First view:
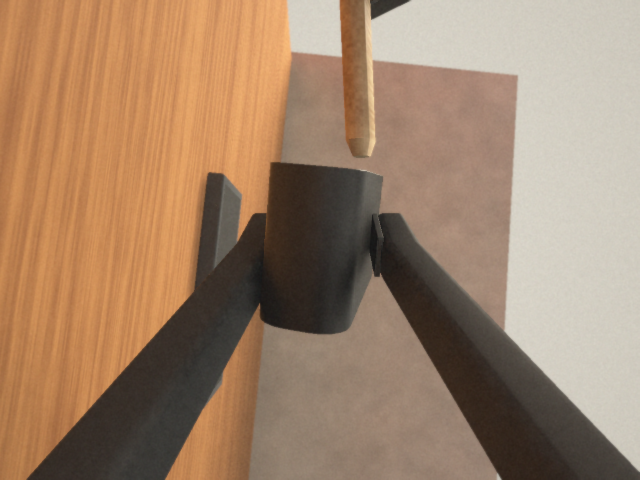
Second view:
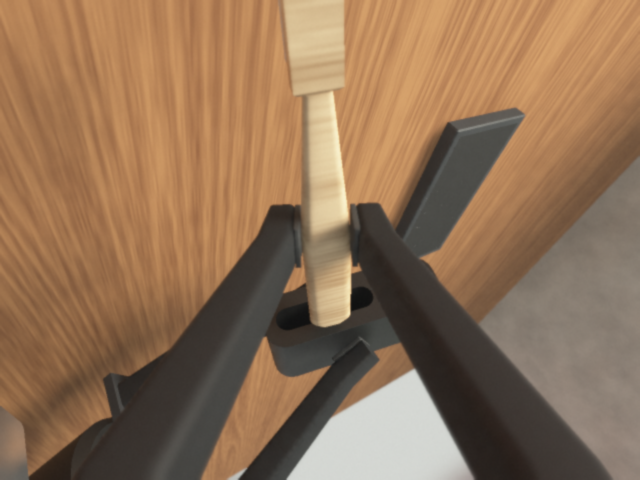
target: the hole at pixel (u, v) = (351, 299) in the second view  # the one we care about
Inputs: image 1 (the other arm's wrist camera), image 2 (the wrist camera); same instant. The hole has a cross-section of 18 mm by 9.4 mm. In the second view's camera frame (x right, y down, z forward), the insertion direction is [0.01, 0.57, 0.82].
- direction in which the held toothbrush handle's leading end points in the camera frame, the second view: [0.05, 0.68, 0.73]

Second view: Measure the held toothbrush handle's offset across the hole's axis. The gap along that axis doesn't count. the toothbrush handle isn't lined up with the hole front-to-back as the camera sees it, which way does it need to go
back, away from the camera

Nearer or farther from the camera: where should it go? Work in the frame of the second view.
farther
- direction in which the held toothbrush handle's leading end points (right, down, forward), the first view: [0.05, 0.99, 0.12]
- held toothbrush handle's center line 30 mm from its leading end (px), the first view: (356, 37)
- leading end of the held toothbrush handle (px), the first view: (361, 156)

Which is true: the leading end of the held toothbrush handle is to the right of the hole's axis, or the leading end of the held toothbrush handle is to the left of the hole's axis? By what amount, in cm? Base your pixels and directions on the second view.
left, 0.73 cm
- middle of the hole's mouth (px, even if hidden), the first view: (339, 170)
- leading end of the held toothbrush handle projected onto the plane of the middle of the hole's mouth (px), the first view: (360, 171)

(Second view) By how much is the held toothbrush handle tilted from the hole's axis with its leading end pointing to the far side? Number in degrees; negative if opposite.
-7.9

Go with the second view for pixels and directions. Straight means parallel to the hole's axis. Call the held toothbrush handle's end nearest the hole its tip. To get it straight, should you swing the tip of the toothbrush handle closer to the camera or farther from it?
farther
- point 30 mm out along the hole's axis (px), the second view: (356, 259)
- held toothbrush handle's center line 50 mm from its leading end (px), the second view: (325, 226)
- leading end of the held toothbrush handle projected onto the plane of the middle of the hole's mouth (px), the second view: (330, 325)
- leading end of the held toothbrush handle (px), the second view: (330, 321)

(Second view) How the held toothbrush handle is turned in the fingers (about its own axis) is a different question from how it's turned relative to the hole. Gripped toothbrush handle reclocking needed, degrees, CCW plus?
-13.7°

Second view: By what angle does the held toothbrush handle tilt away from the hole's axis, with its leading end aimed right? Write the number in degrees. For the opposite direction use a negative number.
+3.3
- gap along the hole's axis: 0.39 cm

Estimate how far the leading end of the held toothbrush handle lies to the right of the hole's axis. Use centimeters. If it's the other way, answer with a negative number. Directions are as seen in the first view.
+0.58

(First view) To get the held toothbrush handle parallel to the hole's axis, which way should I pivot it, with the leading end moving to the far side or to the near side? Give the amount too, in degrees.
far side, 1.4°
